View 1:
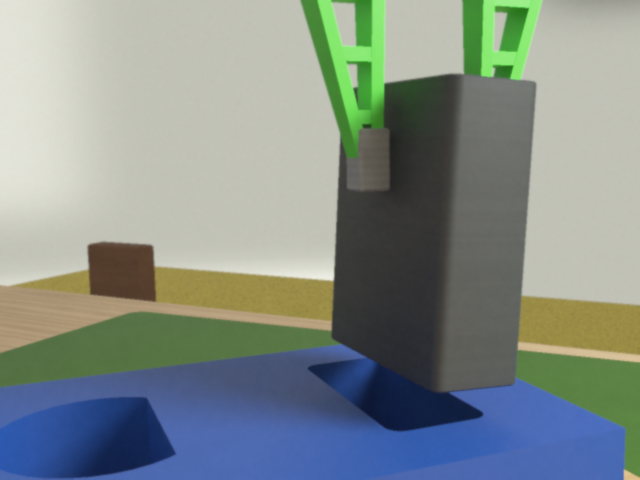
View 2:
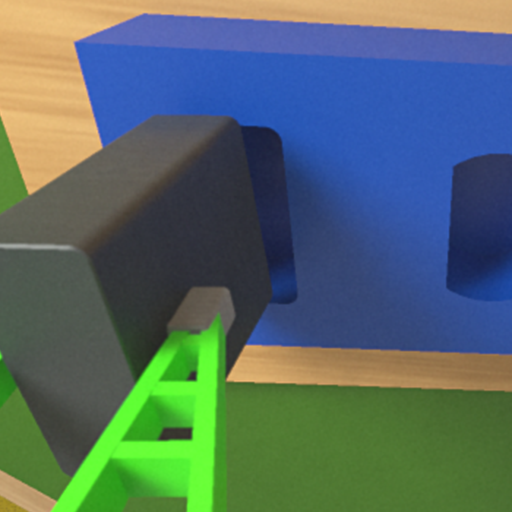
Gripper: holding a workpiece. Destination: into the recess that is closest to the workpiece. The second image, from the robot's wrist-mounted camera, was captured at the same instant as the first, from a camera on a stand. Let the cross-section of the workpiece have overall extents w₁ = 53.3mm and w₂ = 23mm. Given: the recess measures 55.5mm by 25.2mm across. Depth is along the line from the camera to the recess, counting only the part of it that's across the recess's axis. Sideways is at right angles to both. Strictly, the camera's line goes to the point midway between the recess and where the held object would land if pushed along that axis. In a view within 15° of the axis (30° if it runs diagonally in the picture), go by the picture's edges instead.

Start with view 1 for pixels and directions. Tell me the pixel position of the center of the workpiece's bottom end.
(414, 358)

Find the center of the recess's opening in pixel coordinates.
(386, 388)

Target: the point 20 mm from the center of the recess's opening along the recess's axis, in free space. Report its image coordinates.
(386, 312)

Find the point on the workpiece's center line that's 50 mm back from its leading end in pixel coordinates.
(425, 157)

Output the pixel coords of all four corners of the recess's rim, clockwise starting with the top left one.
(303, 366), (383, 355), (490, 416), (391, 433)

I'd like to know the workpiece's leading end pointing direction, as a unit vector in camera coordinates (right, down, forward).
[-0.04, 0.99, 0.11]

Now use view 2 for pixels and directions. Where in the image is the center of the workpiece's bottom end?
(216, 215)

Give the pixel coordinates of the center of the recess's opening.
(246, 222)

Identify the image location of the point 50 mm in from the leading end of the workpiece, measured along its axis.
(122, 323)

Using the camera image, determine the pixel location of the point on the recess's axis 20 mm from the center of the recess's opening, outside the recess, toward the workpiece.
(225, 256)

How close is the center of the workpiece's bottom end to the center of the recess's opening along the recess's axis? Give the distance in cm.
0.9 cm

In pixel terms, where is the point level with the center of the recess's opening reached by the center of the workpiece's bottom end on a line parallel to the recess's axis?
(226, 201)

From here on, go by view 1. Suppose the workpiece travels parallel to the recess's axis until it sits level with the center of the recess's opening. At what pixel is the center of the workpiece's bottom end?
(414, 393)

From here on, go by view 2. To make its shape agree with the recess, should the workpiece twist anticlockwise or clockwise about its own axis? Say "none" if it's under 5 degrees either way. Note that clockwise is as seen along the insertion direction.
none

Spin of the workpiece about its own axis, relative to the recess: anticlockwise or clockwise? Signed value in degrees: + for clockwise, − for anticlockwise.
-3

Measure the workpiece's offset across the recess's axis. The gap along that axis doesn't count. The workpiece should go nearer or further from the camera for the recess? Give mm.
Further, 2 mm.

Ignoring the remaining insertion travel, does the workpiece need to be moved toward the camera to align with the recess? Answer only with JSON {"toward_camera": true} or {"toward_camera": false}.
{"toward_camera": false}

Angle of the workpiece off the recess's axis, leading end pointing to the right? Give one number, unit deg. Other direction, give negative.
3

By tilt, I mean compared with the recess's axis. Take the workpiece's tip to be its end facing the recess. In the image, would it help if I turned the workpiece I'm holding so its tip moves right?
No

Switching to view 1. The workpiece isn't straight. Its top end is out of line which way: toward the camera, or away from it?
away

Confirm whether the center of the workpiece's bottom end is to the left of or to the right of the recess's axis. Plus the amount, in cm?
Right, 0.7 cm

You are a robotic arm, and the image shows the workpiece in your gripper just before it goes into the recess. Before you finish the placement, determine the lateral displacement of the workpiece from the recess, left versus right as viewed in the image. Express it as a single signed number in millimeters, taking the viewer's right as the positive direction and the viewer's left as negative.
+7 mm

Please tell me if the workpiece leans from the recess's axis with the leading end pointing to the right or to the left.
Left

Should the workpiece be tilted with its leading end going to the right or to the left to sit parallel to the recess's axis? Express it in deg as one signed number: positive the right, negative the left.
3

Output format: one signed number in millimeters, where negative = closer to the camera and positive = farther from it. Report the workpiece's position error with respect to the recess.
-3

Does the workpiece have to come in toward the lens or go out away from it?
out
